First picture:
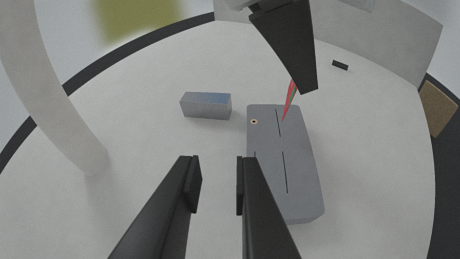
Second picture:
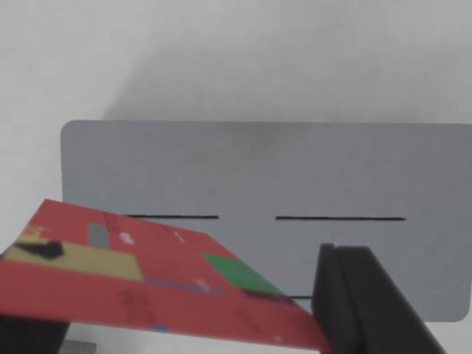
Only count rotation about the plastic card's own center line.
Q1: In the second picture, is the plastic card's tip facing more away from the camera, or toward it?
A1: Away
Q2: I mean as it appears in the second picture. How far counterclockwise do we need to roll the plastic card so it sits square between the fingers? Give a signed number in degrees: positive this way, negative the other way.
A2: 16
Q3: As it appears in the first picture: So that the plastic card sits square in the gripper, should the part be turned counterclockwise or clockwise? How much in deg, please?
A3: 16° counterclockwise
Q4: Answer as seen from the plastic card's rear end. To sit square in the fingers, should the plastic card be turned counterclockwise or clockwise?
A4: Counterclockwise
